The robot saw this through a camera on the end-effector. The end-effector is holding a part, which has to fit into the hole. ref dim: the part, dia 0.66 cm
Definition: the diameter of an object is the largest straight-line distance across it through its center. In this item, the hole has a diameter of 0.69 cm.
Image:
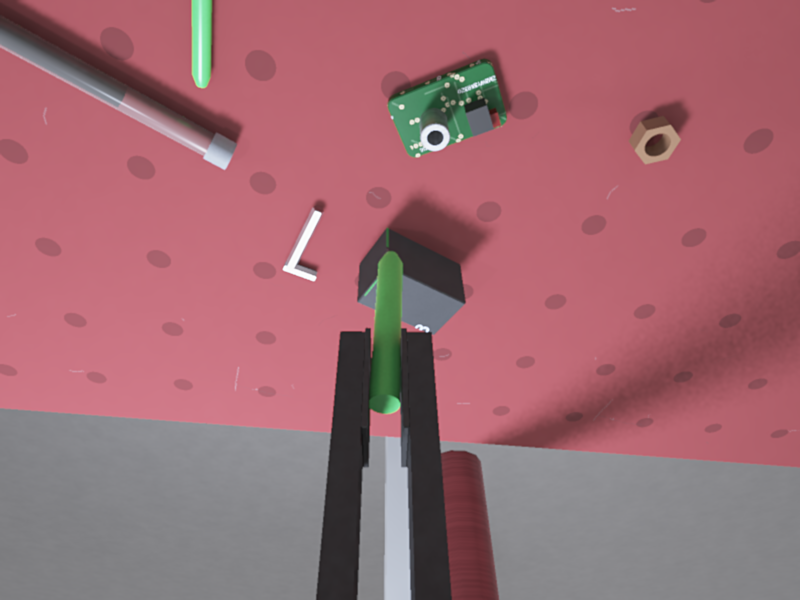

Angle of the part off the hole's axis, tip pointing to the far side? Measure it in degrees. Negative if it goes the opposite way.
2

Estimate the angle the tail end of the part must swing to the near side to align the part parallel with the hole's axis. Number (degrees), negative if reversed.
-2

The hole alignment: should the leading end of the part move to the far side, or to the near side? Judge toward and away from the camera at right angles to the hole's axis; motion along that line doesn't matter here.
far side

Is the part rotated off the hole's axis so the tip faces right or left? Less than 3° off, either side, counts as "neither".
neither

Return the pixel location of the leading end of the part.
(391, 256)

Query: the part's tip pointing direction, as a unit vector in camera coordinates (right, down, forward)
[0.02, -0.67, 0.74]

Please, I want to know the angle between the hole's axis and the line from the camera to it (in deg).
28°

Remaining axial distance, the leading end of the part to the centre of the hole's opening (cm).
8.00 cm

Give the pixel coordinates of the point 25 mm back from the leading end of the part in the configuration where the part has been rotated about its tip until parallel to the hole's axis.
(391, 321)

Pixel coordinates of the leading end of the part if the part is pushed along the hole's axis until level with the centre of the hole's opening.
(390, 123)

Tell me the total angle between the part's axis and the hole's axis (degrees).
3°
